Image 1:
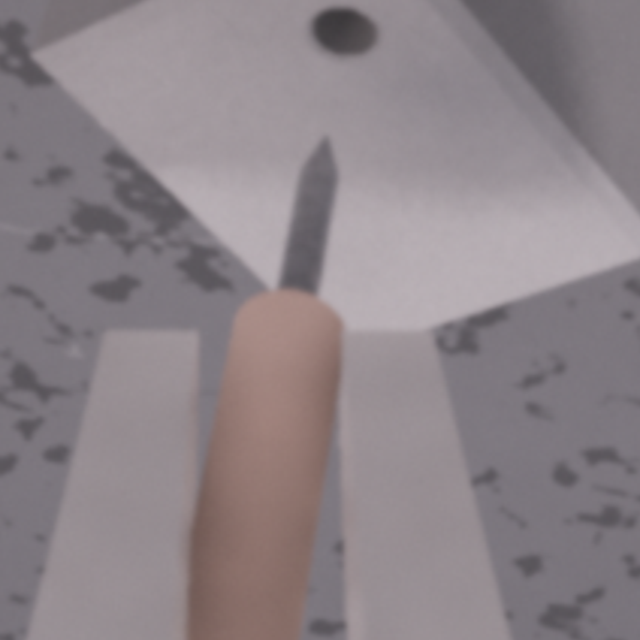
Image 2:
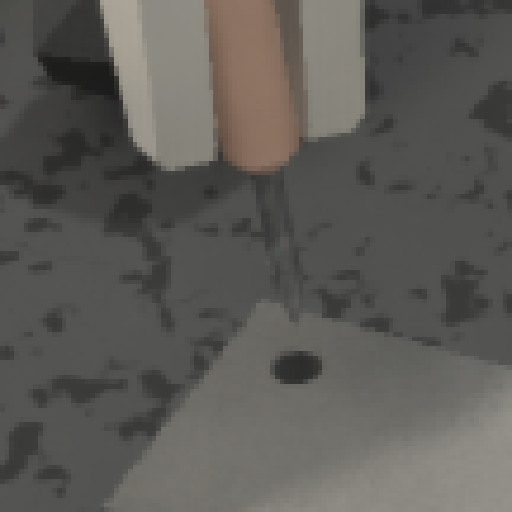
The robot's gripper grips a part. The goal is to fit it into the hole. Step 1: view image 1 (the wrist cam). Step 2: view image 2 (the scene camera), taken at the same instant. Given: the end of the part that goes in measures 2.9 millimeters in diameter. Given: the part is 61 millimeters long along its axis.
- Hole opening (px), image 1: [344, 35]
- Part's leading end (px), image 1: [326, 137]
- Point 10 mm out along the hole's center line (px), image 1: [322, 137]
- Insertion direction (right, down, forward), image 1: [0.17, -0.80, 0.57]
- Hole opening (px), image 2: [297, 365]
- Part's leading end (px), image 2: [296, 323]
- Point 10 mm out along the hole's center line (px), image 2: [282, 290]
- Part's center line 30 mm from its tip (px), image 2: [242, 54]
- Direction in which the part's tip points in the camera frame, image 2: [0.05, 0.78, 0.63]
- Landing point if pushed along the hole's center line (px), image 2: [307, 380]
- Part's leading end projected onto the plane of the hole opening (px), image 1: [342, 61]

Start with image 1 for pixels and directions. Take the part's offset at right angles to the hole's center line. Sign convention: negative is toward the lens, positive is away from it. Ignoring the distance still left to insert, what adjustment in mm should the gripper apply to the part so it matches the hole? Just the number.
-2.5

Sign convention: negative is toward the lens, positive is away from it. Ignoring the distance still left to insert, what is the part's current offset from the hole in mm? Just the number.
2.5

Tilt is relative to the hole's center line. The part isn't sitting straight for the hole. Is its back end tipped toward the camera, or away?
Toward

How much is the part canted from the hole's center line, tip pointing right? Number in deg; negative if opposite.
-1

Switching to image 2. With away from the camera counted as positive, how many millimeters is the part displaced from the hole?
-2.5 mm

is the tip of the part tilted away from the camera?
no

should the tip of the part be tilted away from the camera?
yes

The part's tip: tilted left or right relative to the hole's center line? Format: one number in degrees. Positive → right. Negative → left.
0
